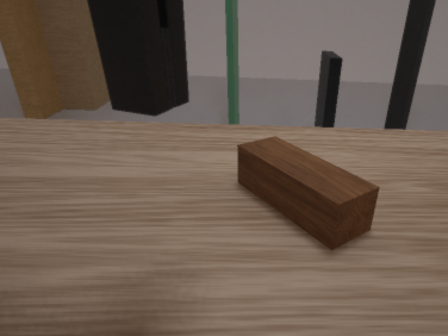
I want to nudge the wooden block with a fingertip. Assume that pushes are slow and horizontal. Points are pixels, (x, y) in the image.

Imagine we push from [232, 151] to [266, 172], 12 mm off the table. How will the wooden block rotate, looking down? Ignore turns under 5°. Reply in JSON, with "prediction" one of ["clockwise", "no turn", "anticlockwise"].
{"prediction": "no turn"}
